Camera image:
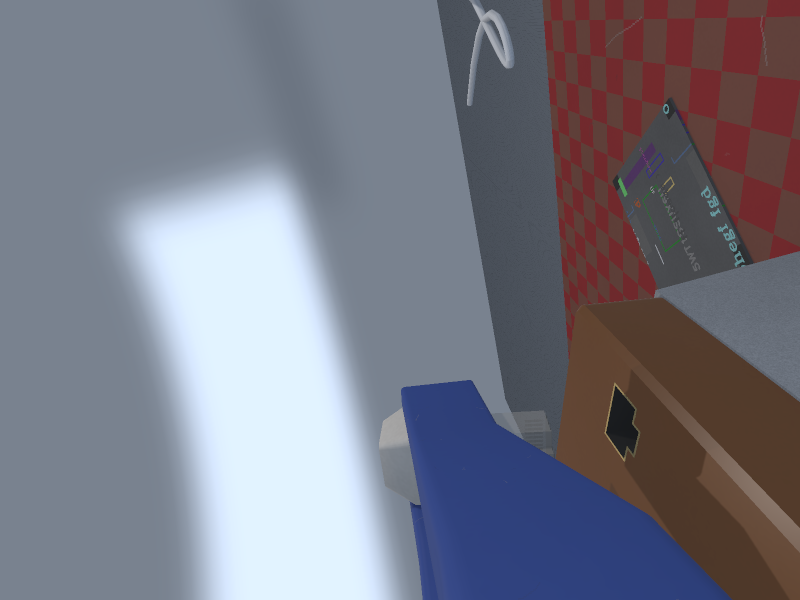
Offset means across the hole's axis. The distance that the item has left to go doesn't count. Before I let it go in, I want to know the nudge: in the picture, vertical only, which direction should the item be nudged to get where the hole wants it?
Up
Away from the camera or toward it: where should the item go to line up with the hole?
Toward it
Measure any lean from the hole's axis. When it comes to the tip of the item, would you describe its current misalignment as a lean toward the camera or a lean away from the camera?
Toward
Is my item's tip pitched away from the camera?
No.
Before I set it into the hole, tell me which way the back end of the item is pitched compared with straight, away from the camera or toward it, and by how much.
Away from the camera by 10°
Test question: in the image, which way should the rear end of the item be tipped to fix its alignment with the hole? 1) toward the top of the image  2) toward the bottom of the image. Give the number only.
2
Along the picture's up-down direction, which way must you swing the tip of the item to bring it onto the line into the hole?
Upward
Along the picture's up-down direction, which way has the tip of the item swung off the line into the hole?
Downward
